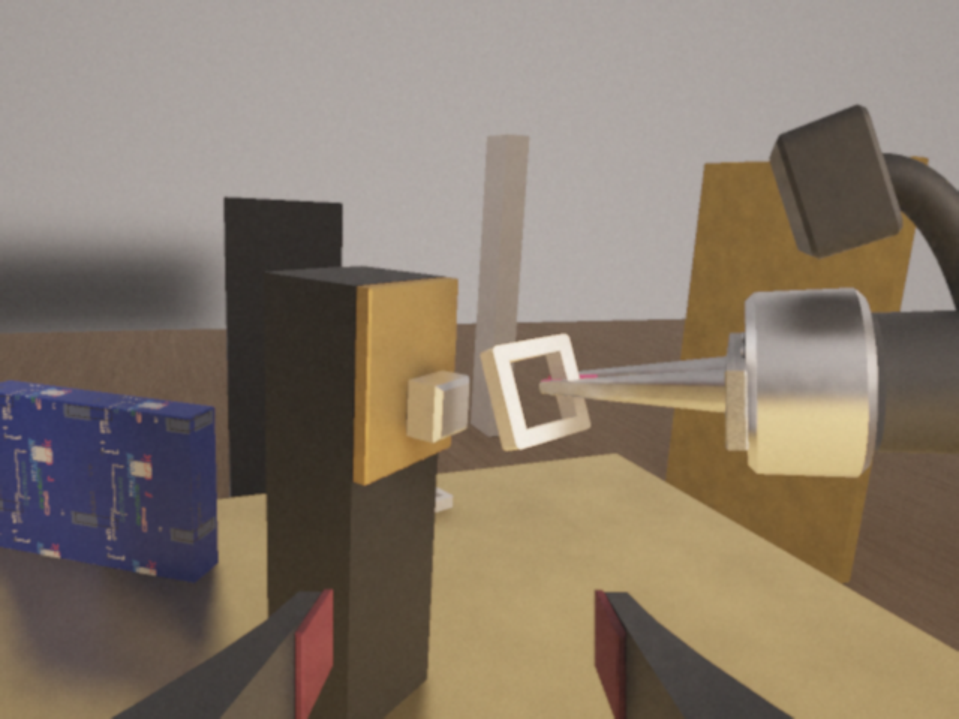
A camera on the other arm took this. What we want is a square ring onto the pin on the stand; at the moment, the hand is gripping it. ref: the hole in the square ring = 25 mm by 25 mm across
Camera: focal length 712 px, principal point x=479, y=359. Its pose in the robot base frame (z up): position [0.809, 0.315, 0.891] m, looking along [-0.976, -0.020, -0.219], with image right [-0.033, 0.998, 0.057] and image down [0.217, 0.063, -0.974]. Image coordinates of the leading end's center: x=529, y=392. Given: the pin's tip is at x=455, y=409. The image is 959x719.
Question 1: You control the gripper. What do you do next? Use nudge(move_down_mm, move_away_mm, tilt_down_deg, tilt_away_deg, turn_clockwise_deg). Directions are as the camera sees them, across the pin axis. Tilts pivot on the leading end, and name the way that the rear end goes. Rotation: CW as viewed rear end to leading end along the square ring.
nudge(12.3, -2.7, 16, 27, -1)

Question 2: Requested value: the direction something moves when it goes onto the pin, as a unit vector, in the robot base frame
[-0.51, -0.86, 0.00]

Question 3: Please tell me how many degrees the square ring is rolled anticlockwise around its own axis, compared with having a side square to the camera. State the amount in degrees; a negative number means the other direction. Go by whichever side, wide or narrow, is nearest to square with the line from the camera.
-1

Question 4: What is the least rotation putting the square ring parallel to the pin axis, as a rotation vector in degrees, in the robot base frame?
[-21, 12, 20]

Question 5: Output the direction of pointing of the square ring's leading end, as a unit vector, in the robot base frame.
[-0.72, -0.57, -0.40]
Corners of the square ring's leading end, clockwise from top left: x=478, y=352, x=552, y=338, x=575, y=430, x=503, y=451
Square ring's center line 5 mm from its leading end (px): x=537, y=390
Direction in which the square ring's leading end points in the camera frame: [-0.57, 0.20, 0.80]
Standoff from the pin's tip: 27.7 mm
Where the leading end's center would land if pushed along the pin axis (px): x=466, y=379
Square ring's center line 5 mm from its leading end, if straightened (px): x=541, y=395
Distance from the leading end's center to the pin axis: 12.6 mm
